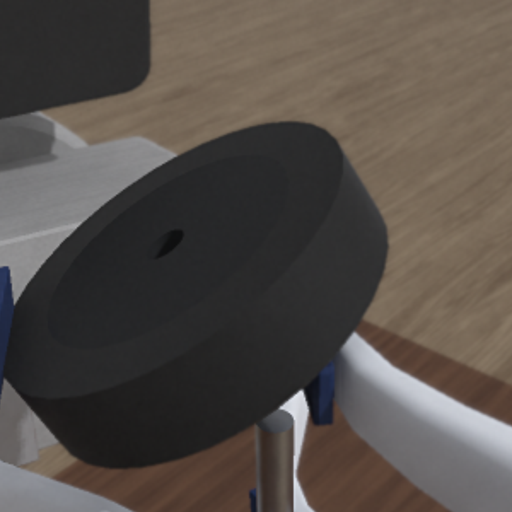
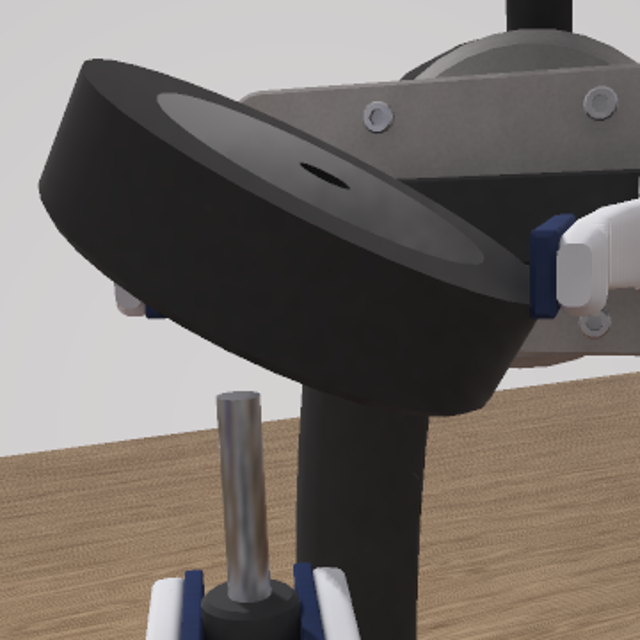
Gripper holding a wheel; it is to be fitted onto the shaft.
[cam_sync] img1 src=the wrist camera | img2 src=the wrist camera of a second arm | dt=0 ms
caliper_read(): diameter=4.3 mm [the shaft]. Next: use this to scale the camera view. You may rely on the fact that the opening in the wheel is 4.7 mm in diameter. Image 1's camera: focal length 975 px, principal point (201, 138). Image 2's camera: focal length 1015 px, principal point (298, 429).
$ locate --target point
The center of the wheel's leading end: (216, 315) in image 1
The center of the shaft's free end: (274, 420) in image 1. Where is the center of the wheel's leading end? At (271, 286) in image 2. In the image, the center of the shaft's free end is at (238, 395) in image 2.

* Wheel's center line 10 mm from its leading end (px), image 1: (167, 248)
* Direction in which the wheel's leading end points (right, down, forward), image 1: [0.52, 0.78, 0.35]
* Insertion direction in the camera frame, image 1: [0.03, 0.93, 0.37]
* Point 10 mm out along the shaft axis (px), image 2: (231, 290)
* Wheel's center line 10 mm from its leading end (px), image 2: (321, 181)
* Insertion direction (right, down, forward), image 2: [0.04, 0.97, 0.24]
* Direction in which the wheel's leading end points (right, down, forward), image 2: [-0.43, 0.83, 0.37]
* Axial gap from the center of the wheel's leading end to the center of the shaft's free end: 11 mm
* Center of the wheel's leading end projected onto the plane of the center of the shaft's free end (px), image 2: (277, 408)
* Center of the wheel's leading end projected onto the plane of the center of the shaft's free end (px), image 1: (219, 398)
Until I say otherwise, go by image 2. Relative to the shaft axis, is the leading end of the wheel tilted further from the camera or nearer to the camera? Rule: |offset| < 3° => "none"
Further
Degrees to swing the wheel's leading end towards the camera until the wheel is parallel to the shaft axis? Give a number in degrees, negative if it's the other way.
12
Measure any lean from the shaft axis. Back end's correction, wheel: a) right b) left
b
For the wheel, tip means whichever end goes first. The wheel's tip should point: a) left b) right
b
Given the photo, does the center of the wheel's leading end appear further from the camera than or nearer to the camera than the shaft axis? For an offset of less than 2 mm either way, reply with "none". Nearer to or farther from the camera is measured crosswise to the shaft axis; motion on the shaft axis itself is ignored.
Nearer
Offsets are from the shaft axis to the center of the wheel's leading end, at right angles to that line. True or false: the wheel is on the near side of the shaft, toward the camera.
True
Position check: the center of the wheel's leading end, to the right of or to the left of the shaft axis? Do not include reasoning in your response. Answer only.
Right
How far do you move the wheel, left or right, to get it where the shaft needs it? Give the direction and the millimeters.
4 mm left
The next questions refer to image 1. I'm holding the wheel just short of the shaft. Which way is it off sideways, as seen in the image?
Left.
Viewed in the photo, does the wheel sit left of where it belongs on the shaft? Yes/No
Yes
